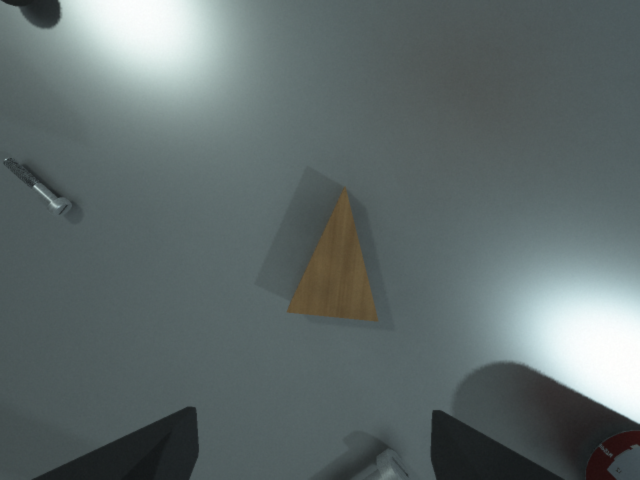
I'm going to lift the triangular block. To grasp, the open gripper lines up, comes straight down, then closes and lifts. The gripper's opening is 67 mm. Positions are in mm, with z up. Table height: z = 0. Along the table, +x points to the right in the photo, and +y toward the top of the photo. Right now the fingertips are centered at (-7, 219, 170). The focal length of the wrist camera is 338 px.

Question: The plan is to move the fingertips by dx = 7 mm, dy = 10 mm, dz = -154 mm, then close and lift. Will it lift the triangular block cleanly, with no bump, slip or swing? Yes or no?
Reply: Yes

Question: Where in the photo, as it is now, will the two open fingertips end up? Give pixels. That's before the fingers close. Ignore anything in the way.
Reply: (289, 273) and (380, 273)

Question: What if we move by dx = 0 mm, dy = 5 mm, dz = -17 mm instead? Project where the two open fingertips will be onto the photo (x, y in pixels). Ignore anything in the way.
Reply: (216, 382) and (417, 384)

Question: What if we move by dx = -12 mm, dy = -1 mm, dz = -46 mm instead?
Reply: (213, 356) and (371, 357)

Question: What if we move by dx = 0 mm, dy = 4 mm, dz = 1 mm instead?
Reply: (196, 420) and (432, 423)

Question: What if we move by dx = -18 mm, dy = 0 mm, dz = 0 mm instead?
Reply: (138, 428) and (368, 432)
